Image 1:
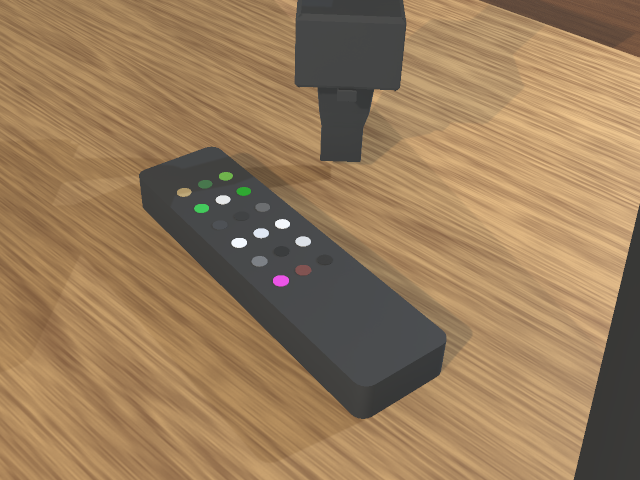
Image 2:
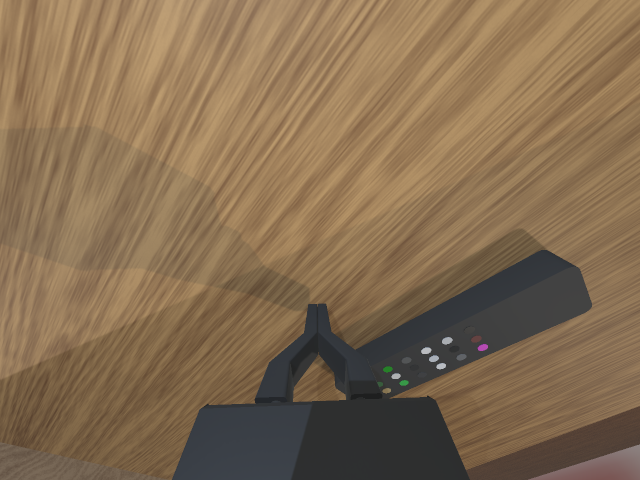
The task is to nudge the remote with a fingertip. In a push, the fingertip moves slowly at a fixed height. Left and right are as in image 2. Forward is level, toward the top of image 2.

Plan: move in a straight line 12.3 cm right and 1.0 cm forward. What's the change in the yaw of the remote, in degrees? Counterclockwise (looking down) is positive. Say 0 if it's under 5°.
-15

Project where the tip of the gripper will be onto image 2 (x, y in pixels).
(498, 302)

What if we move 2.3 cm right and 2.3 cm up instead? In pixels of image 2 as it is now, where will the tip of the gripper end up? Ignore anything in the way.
(356, 343)

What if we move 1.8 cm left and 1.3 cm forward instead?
(291, 302)

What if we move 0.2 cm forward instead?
(317, 313)

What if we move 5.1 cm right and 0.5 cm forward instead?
(391, 308)

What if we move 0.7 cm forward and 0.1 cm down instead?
(317, 307)
